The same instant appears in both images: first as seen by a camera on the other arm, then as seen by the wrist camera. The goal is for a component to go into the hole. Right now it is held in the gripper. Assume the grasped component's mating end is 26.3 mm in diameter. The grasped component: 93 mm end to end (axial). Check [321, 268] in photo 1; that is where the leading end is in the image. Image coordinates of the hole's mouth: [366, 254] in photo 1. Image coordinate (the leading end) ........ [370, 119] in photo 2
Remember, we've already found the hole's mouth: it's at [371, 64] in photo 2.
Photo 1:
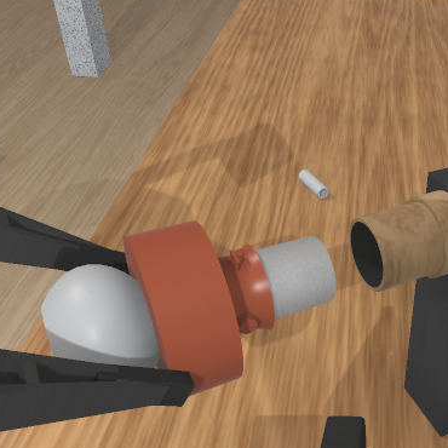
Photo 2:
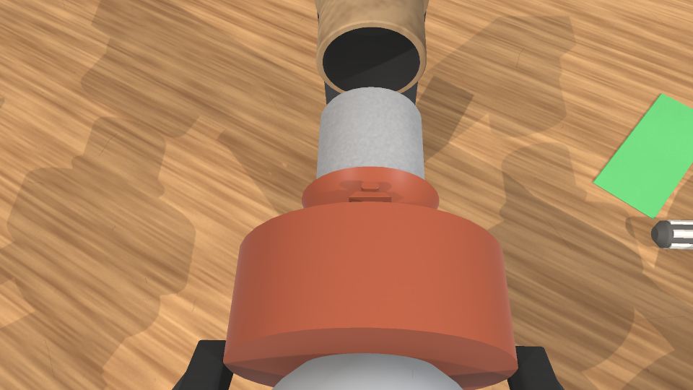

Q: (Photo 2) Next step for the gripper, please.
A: It's lined up and straight, so guide it straight in.
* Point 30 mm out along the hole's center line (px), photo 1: [295, 275]
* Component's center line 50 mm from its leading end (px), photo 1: [190, 306]
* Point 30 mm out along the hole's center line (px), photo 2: [370, 153]
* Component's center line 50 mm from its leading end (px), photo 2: [369, 303]
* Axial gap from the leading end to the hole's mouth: 19 mm
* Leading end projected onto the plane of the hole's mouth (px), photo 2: [371, 64]
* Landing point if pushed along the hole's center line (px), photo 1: [366, 255]
